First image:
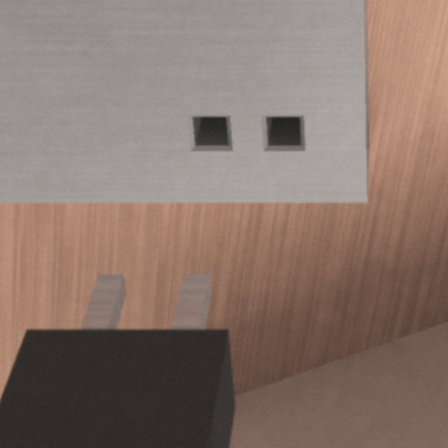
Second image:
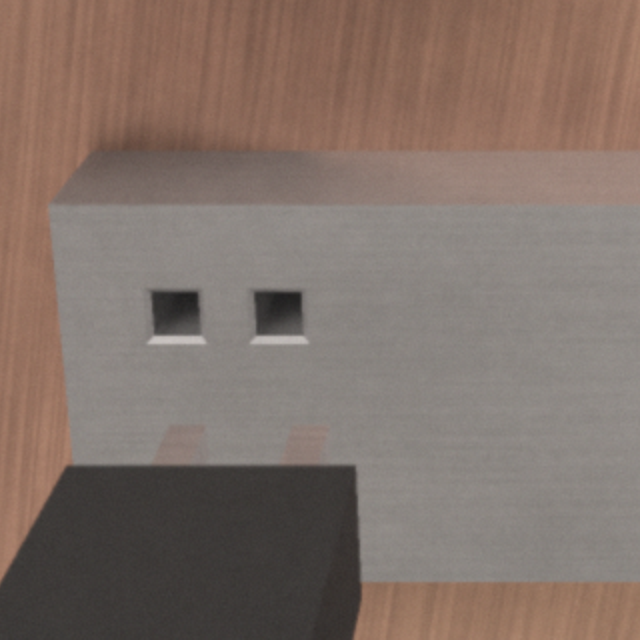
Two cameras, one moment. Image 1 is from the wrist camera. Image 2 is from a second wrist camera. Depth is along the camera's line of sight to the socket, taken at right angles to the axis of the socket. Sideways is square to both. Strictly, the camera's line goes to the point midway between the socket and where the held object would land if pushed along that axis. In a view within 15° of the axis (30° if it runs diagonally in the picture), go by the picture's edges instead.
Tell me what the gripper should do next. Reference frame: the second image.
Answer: Move the grasped connector 5.0 mm left and 4.1 mm to the far side. Then guide it straight in.
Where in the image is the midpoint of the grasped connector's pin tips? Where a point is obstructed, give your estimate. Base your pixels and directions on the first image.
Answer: (155, 284)
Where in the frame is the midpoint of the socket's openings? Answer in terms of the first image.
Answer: (246, 133)
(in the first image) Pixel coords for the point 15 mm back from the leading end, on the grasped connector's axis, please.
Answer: (125, 398)
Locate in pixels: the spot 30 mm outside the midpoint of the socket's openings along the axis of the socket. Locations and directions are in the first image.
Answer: (211, 315)
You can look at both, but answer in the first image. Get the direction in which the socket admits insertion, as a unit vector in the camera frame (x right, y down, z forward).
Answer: [0.00, -0.50, 0.87]
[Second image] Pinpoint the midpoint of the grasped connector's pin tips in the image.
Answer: (250, 441)
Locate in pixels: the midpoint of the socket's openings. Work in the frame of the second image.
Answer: (226, 316)
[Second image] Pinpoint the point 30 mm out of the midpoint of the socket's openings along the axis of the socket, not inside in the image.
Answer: (133, 515)
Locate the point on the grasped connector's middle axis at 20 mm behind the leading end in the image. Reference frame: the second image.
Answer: (184, 614)
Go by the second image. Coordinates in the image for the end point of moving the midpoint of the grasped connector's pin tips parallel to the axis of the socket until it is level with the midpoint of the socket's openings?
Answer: (305, 296)
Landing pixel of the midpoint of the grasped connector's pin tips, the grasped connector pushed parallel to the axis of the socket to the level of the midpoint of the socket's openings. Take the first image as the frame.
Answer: (190, 146)
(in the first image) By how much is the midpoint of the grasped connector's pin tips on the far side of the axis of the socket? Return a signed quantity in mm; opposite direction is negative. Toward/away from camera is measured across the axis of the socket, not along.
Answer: 3.2
